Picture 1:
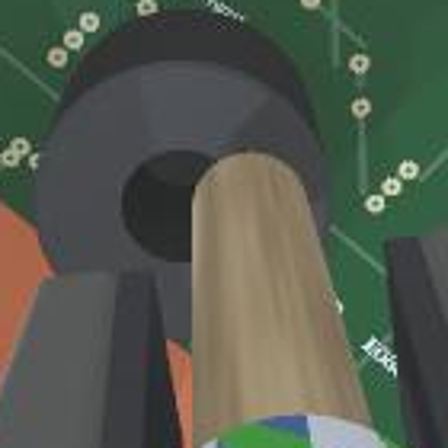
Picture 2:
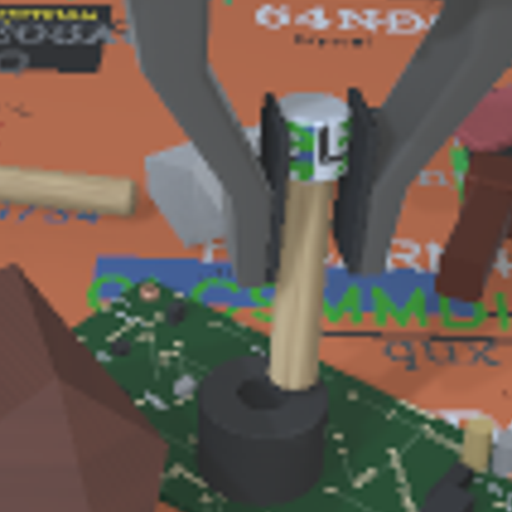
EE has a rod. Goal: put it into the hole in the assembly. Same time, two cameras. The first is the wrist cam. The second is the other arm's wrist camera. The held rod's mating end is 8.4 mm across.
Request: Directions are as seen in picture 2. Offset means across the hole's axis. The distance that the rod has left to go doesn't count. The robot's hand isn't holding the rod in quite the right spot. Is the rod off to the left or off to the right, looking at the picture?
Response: It's off to the right.

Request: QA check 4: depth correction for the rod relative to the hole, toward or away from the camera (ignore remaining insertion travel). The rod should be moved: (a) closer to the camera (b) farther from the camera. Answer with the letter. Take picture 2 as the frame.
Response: a

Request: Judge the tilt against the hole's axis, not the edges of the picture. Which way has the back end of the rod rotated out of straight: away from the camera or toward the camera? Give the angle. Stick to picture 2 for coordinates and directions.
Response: Away from the camera, 5°

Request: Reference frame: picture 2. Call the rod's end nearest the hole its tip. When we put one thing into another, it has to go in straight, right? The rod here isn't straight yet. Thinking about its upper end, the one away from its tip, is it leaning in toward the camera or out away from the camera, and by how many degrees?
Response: Out away from the camera, 5 degrees.

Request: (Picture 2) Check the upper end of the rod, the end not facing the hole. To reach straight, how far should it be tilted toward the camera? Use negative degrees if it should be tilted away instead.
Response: 5°
